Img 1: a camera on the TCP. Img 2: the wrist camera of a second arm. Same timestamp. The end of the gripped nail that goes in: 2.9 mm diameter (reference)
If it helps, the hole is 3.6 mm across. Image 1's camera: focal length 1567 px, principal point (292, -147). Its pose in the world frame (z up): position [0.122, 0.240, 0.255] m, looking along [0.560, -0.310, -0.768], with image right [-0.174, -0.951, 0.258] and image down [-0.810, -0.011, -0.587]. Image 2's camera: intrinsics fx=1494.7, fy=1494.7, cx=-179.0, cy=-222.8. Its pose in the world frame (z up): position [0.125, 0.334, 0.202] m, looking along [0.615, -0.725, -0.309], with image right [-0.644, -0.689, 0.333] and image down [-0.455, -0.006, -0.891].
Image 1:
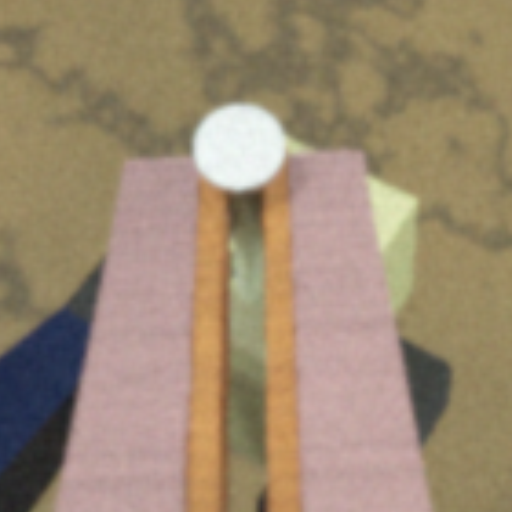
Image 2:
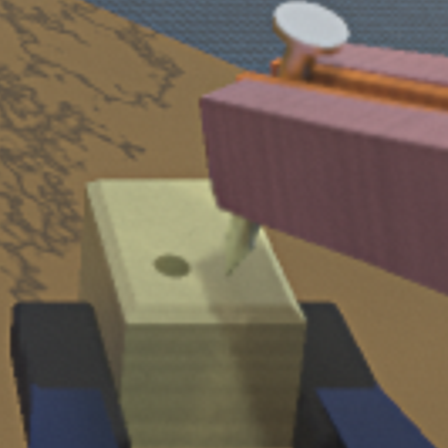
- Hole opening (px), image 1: (219, 266)
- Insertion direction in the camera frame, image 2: [0.00, 0.95, 0.32]
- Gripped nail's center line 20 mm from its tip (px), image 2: (280, 116)

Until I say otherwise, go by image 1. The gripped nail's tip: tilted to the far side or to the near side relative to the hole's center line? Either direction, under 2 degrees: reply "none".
Far side
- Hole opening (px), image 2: (172, 265)
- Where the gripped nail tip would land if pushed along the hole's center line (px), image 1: (257, 306)
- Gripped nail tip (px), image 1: (256, 304)
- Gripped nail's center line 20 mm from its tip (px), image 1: (246, 208)

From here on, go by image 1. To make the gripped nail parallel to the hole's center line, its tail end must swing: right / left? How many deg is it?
1 degree right

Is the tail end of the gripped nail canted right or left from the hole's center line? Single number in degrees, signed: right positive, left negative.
-1
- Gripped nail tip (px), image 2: (228, 274)

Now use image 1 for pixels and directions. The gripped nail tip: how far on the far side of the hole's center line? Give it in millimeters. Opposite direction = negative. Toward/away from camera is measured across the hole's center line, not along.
-4.4

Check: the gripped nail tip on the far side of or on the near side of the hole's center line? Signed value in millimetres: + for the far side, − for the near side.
-4.4
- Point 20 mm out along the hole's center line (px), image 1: (206, 122)

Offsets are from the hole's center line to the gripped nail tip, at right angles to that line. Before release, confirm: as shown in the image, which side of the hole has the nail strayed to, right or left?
Right

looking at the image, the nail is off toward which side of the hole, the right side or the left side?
the right side
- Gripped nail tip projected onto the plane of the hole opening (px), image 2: (227, 277)
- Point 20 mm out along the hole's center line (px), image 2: (188, 86)
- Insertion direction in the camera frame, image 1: [0.02, 0.75, 0.66]

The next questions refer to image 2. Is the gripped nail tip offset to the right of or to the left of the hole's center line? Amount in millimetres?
5.3 mm right

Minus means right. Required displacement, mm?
5.3 mm
